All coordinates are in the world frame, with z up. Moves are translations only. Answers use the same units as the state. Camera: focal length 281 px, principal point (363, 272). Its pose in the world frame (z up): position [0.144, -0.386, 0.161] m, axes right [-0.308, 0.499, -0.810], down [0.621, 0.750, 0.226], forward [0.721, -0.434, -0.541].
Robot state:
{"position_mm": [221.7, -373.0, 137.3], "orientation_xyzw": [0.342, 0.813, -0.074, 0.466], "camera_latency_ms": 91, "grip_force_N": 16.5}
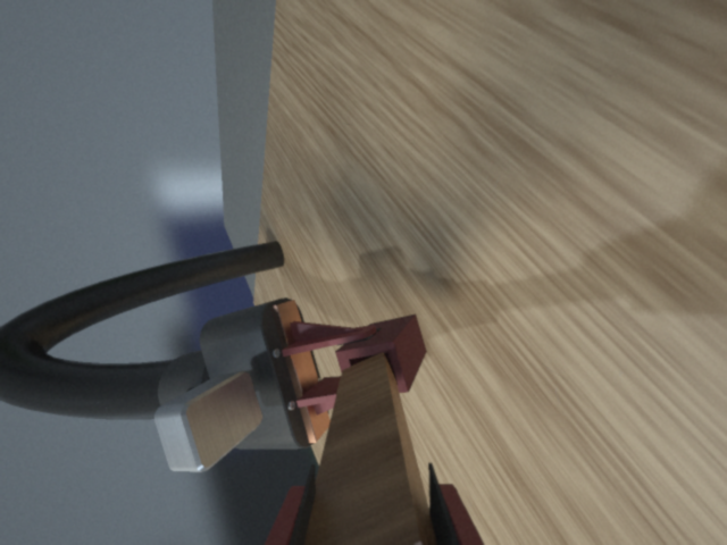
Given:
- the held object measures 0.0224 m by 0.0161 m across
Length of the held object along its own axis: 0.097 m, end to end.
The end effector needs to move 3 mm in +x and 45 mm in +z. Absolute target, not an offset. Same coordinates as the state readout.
[224.7, -373.0, 182.3]
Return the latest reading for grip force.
16.5 N
